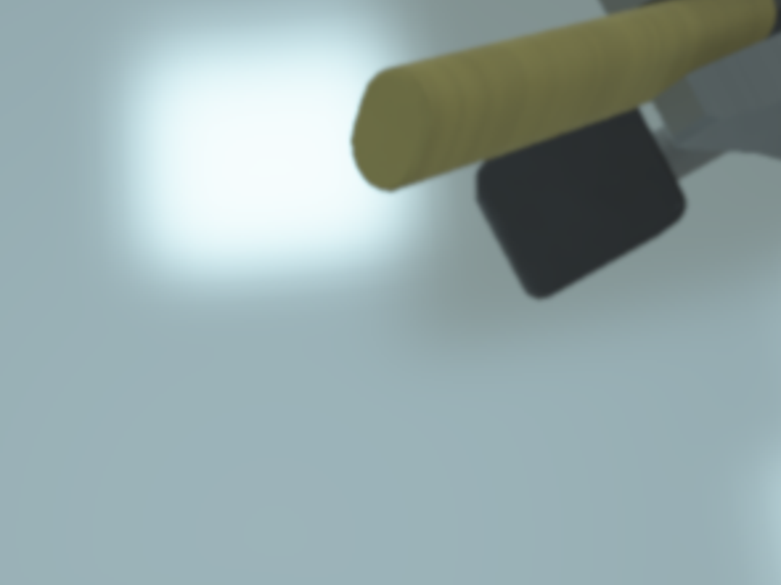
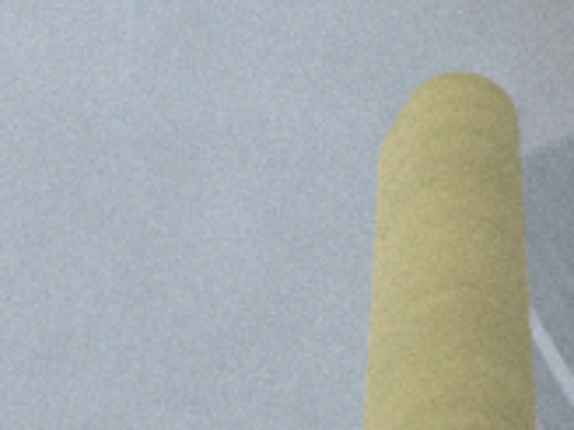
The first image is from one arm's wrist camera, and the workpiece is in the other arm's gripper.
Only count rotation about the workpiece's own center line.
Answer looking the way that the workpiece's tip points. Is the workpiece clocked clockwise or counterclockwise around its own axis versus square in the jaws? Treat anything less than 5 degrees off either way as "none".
Clockwise
